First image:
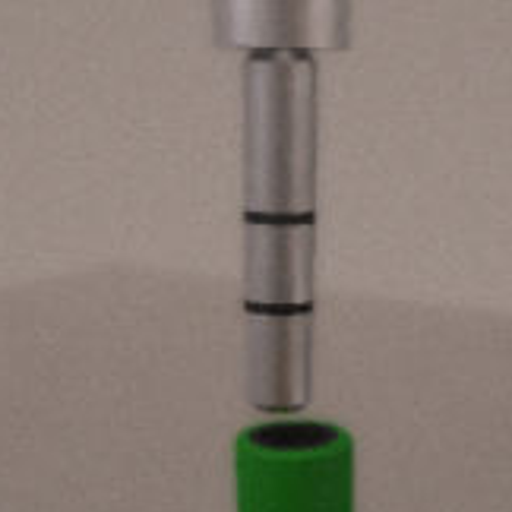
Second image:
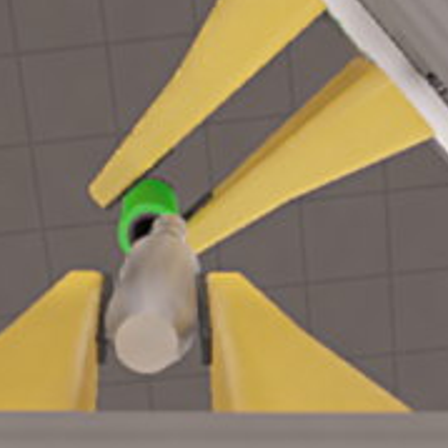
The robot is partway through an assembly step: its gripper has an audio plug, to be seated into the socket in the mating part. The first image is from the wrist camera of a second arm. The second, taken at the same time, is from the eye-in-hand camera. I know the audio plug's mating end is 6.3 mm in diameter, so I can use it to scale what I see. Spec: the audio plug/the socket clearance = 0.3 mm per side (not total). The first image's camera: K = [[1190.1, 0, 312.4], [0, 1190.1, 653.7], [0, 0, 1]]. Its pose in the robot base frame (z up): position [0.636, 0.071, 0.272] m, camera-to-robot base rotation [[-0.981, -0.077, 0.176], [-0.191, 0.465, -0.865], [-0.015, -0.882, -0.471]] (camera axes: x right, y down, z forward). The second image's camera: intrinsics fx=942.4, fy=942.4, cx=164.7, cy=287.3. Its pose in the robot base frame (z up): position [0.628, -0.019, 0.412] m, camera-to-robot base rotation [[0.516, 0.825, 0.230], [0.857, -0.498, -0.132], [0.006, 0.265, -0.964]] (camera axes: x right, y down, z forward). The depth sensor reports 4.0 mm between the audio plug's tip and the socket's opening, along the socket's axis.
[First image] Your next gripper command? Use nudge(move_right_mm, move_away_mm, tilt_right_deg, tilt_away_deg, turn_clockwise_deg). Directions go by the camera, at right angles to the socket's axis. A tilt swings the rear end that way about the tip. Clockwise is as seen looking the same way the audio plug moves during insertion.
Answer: nudge(1.3, 4.1, -2, -3, 0)
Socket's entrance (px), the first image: [293, 435]
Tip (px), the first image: [278, 408]
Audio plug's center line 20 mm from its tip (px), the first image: [279, 178]
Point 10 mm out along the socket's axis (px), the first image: [290, 333]
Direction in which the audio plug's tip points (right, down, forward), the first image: [-0.02, 0.90, 0.43]
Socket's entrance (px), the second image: [149, 234]
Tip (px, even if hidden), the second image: [170, 229]
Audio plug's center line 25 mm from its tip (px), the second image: [163, 261]
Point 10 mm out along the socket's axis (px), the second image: [149, 245]
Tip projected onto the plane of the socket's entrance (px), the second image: [169, 224]
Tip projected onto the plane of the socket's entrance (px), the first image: [279, 449]
